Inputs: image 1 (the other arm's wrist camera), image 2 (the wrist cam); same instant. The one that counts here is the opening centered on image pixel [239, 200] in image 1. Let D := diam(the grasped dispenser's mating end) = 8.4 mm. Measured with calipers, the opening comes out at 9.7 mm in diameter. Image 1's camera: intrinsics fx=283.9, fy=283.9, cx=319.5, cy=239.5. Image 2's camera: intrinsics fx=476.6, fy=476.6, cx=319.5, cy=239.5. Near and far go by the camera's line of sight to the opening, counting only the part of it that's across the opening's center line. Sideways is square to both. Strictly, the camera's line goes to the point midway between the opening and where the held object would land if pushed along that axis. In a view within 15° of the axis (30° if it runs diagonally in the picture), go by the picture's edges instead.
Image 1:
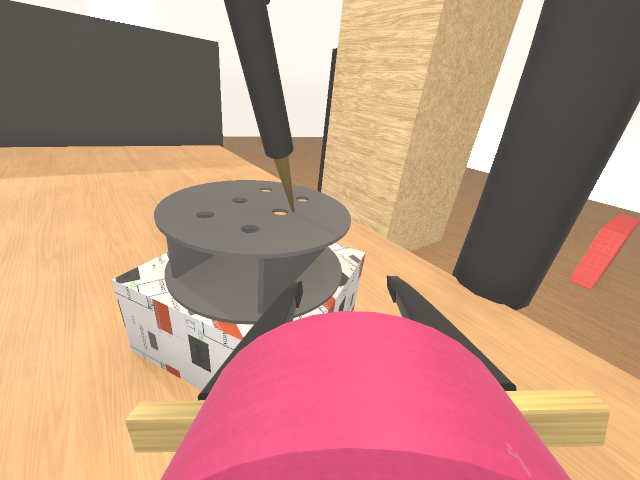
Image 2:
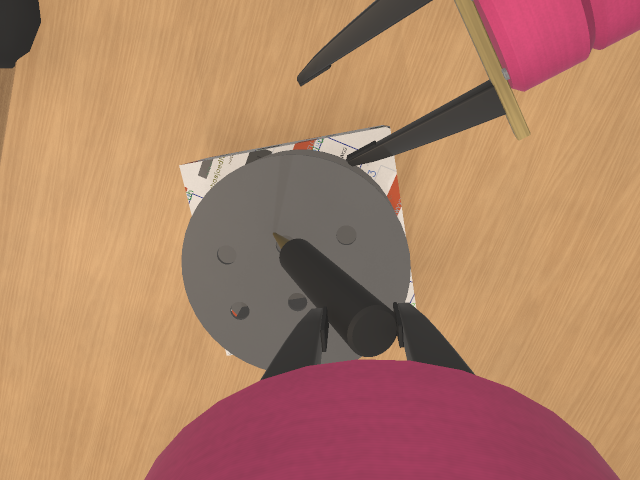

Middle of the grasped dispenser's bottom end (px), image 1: (293, 211)
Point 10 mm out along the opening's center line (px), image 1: (239, 184)
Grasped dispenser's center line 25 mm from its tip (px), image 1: (285, 175)
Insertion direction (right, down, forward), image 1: [-0.11, 0.88, 0.46]
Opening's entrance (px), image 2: (297, 302)
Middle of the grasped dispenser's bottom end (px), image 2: (274, 233)
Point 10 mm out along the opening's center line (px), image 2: (295, 309)
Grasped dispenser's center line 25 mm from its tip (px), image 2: (287, 247)
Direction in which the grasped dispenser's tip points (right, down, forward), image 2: [-0.32, -0.24, 0.92]
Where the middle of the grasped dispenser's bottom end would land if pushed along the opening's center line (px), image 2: (274, 233)
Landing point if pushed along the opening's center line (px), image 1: (293, 212)

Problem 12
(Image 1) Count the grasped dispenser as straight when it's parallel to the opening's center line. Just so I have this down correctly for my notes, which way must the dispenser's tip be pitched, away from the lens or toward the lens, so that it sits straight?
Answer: Toward

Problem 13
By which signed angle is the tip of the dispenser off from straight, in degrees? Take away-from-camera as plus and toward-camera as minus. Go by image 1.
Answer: +16°

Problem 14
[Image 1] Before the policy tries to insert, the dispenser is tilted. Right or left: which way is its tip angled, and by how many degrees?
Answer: Right, 15 degrees

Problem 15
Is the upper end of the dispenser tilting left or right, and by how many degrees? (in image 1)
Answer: Left, 15 degrees

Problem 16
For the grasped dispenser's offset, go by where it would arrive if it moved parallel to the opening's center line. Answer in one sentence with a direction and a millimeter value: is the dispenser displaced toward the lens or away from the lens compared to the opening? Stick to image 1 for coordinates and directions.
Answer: It is displaced 16 mm toward the lens.

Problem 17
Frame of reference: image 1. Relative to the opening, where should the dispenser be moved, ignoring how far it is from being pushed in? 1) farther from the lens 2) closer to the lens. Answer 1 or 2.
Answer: 1
